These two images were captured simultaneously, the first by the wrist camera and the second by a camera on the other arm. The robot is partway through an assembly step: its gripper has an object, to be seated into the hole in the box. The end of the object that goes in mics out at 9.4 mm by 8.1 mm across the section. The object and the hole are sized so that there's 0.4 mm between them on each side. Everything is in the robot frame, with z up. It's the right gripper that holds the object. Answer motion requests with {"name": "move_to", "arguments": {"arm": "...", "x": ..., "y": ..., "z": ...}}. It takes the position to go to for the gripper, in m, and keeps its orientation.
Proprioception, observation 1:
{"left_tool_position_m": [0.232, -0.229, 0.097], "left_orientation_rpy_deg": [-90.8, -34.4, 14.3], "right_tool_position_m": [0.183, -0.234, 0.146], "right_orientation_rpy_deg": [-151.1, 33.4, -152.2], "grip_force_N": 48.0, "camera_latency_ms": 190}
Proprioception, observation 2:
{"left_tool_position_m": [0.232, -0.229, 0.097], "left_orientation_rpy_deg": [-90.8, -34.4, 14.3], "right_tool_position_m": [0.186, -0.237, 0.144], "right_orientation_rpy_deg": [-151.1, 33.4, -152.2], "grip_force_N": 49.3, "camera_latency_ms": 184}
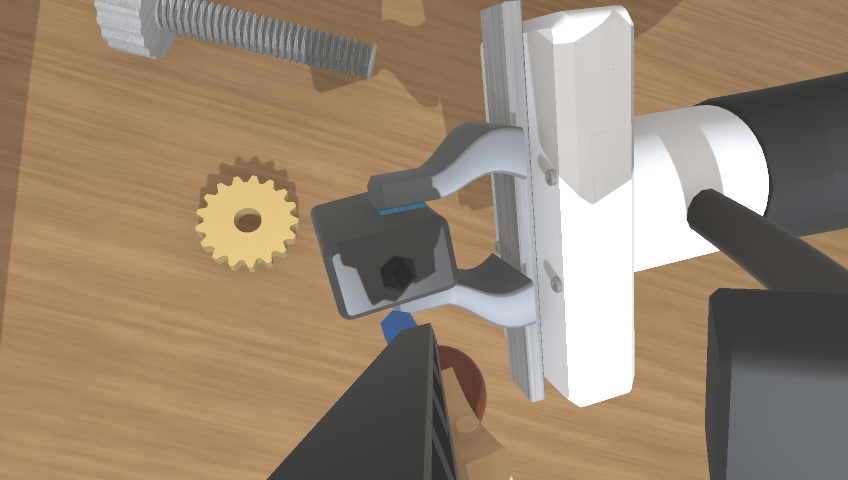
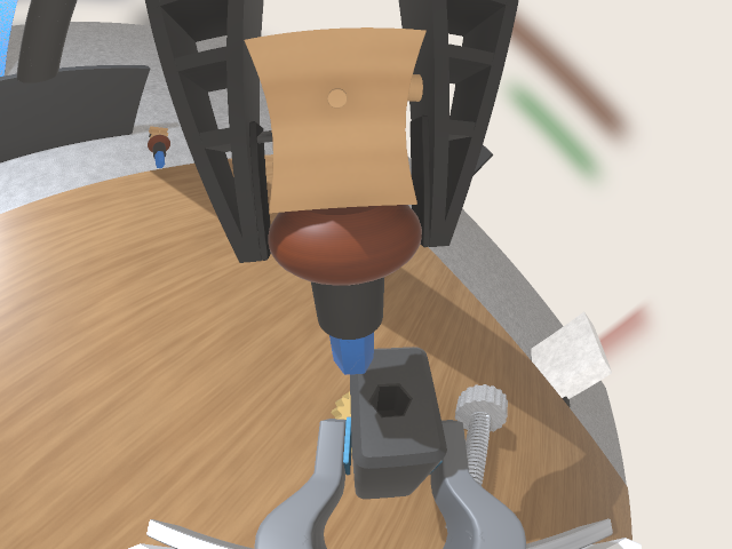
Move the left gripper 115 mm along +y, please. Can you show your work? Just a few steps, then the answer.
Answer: Now at [0.232, -0.229, 0.097]
Move by [0.000, 0.115, 0.000]
x: 0.232 + 0.000 = 0.232
y: -0.229 + 0.115 = -0.114
z: 0.097 + 0.000 = 0.097
Answer: {"name": "move_to", "arguments": {"arm": "left", "x": 0.232, "y": -0.114, "z": 0.097}}
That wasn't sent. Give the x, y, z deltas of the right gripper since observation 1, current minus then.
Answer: [0.003, -0.003, -0.002]
